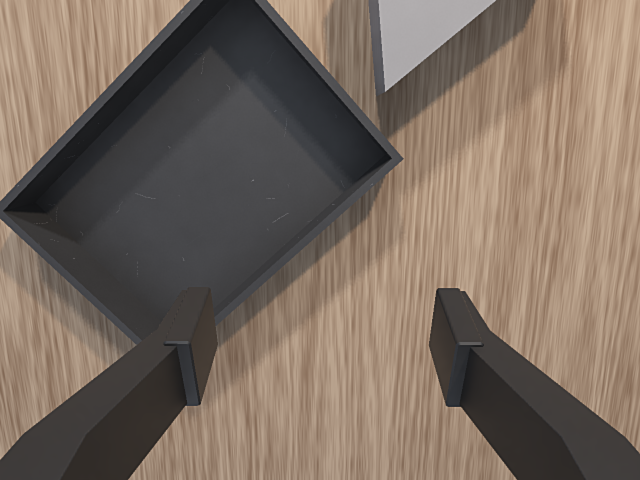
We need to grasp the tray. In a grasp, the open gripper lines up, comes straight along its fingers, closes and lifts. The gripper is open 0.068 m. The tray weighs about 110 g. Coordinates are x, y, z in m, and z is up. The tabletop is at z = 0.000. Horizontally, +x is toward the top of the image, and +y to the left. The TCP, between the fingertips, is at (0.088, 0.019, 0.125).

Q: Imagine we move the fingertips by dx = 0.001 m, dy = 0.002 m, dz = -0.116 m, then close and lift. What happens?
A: It's held firmly, and lifts cleanly.

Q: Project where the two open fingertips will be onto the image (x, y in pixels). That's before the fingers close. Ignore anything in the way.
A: (257, 233) and (381, 233)

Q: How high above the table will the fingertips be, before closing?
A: 0.009 m
